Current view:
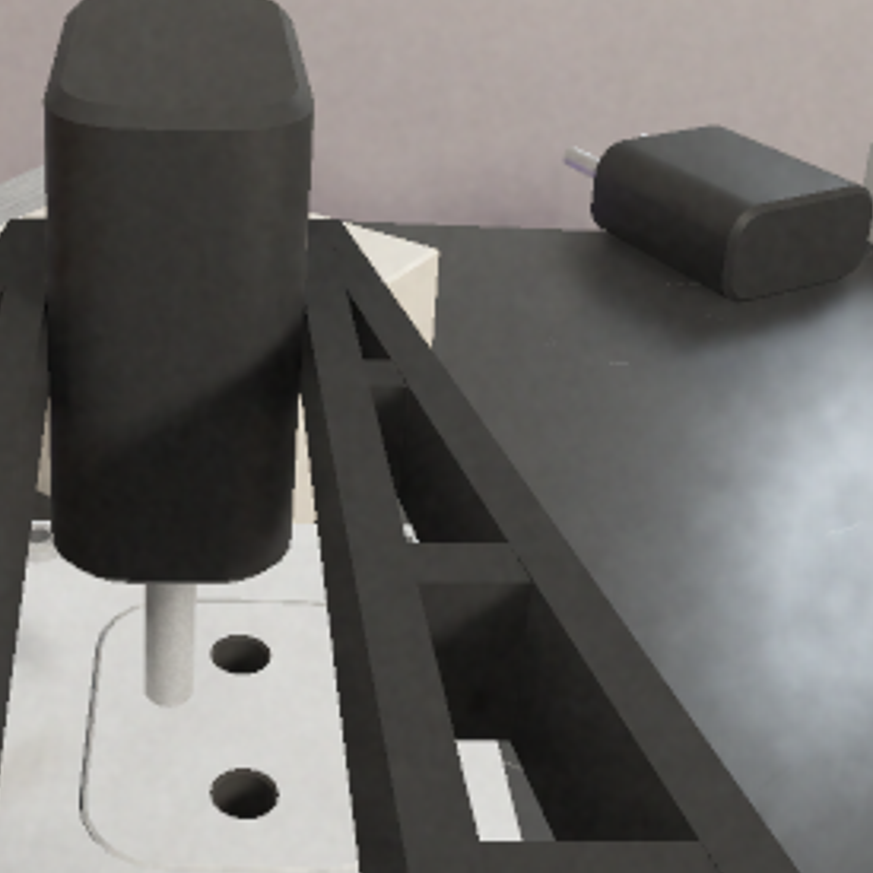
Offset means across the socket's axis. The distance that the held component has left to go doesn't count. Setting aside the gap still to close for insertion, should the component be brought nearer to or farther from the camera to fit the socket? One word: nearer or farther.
nearer

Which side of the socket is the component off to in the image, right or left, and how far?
Left, 7.1 mm

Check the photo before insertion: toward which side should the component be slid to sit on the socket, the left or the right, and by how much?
The right, 7.1 mm
